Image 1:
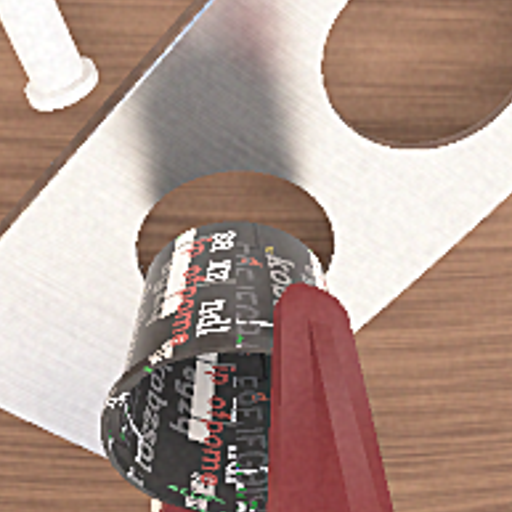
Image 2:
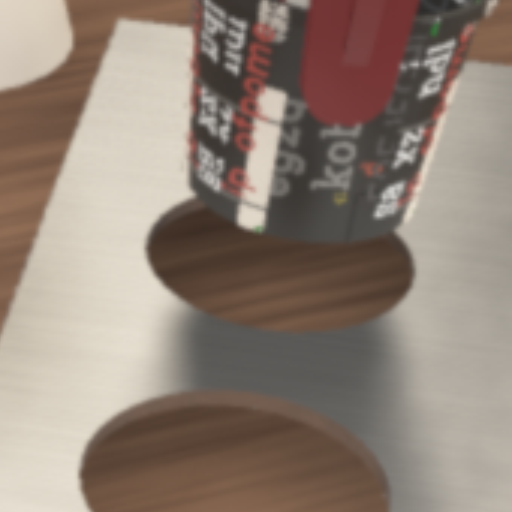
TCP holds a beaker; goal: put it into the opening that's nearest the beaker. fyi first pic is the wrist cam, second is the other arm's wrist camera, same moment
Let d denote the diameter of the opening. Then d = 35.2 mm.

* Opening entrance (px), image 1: [235, 251]
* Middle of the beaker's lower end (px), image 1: [235, 291]
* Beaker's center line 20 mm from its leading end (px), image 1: [236, 378]
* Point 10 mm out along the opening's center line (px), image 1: [239, 289]
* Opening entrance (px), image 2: [279, 255]
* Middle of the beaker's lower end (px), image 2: [299, 180]
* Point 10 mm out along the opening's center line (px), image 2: [287, 190]
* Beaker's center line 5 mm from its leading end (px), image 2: [305, 146]
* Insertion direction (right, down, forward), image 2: [-0.01, 0.84, 0.55]
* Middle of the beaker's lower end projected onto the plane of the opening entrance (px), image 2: [289, 259]
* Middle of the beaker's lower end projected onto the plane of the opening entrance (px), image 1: [231, 246]
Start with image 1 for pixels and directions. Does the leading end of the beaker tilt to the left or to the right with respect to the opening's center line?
Right
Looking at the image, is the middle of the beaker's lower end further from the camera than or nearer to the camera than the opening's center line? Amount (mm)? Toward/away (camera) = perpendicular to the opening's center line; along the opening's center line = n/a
Nearer, 1.3 mm
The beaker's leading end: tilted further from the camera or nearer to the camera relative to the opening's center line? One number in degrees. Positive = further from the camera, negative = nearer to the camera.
1.2
